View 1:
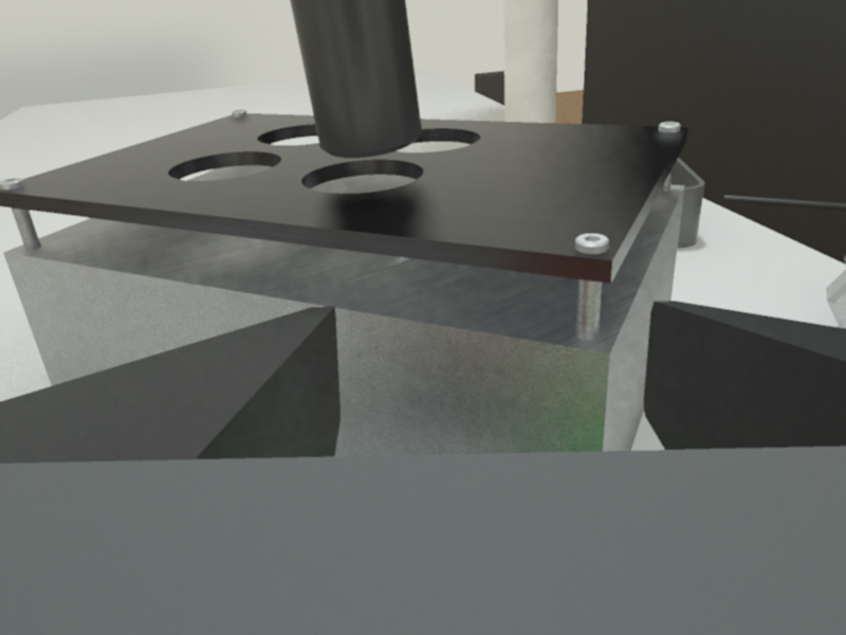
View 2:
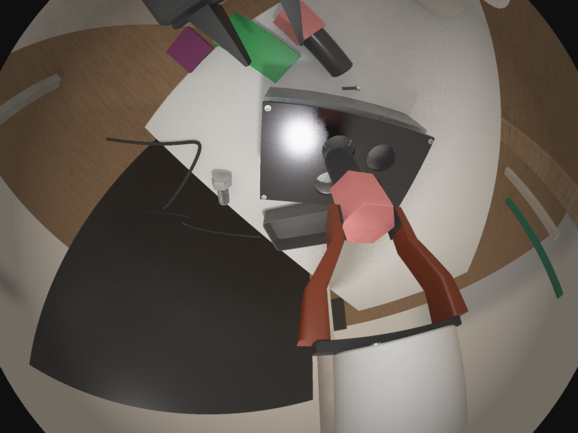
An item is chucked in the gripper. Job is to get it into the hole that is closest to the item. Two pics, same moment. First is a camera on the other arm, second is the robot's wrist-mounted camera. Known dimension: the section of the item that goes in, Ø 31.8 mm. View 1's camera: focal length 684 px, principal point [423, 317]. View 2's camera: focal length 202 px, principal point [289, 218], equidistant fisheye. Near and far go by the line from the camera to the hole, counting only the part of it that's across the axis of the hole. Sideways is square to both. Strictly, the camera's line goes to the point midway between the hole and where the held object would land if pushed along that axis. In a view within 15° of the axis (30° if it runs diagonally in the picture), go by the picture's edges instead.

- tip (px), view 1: [371, 143]
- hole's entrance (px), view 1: [362, 175]
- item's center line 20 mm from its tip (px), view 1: [360, 76]
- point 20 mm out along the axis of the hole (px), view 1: [355, 107]
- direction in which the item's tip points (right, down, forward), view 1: [0.12, 0.85, 0.50]
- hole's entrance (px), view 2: [338, 150]
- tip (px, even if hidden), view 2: [338, 160]
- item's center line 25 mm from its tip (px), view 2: [344, 171]
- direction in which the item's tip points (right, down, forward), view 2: [-0.03, -0.68, 0.74]
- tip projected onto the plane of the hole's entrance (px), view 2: [337, 156]
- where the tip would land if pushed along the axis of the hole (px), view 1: [374, 168]

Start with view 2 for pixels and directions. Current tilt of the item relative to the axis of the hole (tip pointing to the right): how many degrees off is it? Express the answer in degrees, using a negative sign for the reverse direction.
-4

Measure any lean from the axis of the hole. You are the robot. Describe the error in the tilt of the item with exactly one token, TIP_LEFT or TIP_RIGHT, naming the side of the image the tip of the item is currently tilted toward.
TIP_LEFT

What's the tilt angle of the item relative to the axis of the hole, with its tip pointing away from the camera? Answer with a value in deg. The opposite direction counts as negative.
3

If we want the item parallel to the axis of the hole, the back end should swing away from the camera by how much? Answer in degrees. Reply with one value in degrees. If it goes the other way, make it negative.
3

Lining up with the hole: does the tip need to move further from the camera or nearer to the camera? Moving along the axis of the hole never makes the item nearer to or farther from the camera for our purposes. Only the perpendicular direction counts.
nearer

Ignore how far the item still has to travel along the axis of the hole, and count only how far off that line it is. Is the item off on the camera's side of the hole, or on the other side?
the other side

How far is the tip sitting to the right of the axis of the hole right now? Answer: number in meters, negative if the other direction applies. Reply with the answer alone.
-0.0038

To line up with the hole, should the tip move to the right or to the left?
right

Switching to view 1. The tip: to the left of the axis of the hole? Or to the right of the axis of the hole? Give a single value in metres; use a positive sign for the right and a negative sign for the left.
0.0037

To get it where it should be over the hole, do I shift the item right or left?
left
